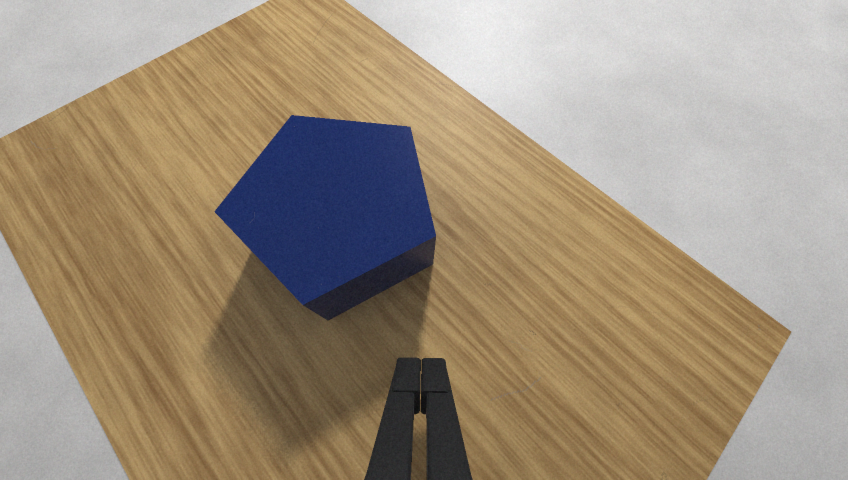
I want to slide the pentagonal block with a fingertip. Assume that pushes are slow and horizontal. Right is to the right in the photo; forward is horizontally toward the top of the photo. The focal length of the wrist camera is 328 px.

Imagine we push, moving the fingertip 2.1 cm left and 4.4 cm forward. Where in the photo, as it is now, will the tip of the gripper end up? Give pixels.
(369, 254)

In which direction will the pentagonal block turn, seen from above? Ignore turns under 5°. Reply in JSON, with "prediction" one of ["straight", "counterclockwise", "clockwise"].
{"prediction": "straight"}

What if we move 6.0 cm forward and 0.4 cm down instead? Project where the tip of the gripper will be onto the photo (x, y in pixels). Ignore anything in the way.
(421, 222)

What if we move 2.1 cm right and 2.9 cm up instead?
(498, 365)

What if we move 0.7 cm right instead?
(441, 369)
